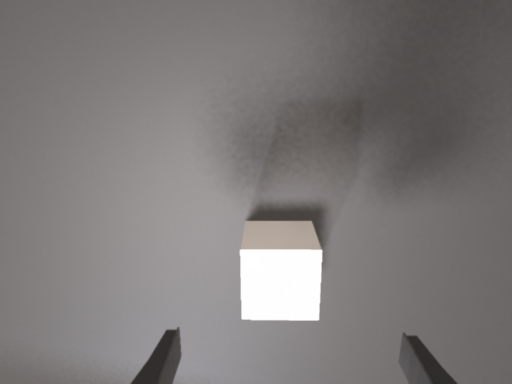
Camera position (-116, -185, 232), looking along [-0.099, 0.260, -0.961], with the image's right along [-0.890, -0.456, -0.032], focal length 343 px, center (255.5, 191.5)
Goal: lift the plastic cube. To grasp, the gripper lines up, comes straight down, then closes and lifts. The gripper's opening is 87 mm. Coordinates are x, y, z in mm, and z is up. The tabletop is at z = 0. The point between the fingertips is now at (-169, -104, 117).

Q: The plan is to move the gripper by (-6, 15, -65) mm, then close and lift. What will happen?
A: The fingers miss it, and close on air.

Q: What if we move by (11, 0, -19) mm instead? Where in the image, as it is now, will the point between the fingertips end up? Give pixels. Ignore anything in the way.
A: (265, 304)

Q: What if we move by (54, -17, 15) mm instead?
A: (170, 272)

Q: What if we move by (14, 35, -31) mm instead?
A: (227, 340)

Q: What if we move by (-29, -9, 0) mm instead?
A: (363, 356)
